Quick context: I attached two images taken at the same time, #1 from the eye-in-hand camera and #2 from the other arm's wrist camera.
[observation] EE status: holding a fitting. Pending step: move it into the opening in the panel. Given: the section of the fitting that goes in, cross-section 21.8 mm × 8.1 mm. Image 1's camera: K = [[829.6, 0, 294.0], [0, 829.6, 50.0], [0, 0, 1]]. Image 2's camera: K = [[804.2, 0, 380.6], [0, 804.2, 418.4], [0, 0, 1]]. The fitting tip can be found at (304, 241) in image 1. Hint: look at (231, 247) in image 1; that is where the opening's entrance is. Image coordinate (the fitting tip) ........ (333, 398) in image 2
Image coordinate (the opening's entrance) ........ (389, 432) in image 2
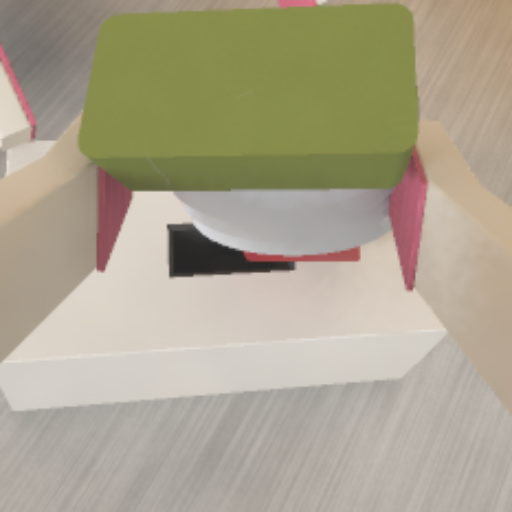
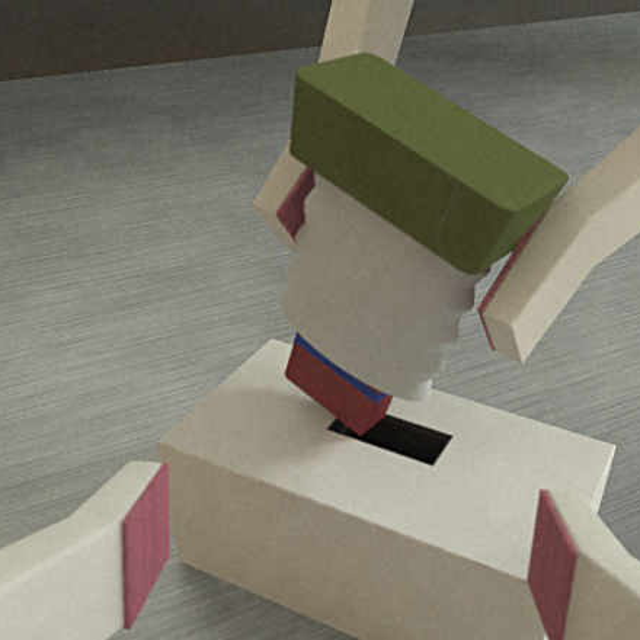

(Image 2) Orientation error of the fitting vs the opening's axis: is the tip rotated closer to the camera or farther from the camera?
farther
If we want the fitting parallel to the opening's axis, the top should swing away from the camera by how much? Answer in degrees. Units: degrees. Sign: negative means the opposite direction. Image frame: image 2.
+6.6
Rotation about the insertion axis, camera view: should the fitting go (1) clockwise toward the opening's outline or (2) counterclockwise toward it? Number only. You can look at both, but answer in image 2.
2
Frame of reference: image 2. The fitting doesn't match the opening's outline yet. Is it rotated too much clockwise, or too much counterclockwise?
It's rotated too much clockwise.
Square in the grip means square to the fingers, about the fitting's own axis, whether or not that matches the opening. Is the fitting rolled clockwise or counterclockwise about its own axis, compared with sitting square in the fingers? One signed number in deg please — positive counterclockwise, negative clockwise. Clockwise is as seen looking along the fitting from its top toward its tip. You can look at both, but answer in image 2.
+0.2
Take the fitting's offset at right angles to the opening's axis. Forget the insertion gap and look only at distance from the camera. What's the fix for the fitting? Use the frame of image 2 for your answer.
Move it toward the camera.
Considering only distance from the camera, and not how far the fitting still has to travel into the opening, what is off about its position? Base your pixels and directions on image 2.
It is too far from the camera
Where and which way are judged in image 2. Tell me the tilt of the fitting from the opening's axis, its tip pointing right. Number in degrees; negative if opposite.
-15.4
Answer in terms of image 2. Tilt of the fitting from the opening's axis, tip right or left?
left
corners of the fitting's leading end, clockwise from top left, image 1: (253, 223), (357, 222), (357, 261), (251, 261)
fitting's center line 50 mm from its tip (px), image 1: (264, 125)
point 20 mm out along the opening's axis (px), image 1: (242, 203)
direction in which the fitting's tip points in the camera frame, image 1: [0.13, 0.53, 0.84]
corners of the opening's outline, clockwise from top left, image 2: (352, 405), (447, 437), (430, 461), (332, 428)
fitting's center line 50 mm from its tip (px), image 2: (407, 197)
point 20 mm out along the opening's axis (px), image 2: (393, 353)
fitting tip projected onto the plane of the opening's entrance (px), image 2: (333, 410)
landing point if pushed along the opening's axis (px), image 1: (302, 248)
